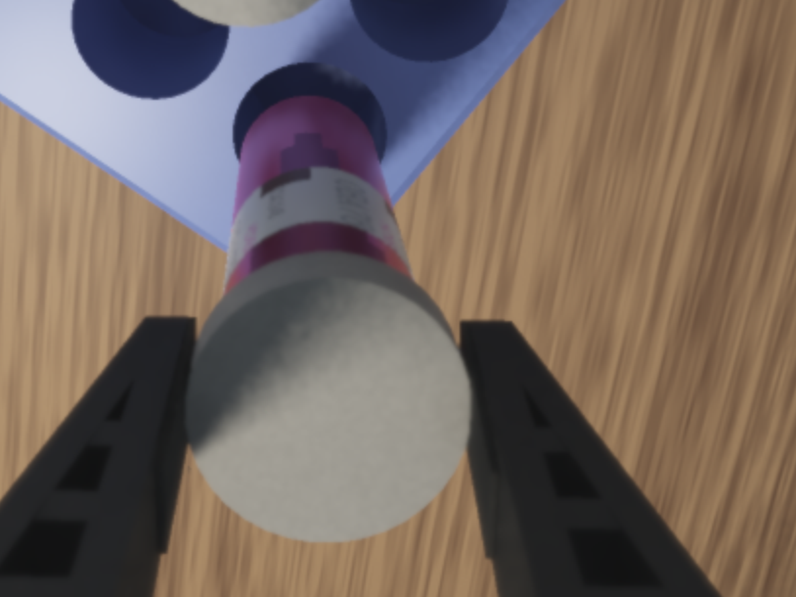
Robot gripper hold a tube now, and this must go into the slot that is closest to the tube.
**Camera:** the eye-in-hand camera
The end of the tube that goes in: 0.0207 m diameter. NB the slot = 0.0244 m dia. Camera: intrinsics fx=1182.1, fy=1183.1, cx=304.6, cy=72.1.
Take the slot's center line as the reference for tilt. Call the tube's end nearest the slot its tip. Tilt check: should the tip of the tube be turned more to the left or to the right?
right

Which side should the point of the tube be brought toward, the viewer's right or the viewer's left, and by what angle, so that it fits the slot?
The viewer's right, 2°

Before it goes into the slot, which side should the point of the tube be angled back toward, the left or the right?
It should be angled back toward the right.

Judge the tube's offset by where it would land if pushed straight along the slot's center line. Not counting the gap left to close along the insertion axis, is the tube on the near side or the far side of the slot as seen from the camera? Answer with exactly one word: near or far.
far

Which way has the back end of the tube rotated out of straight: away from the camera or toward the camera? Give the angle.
Toward the camera, 6°
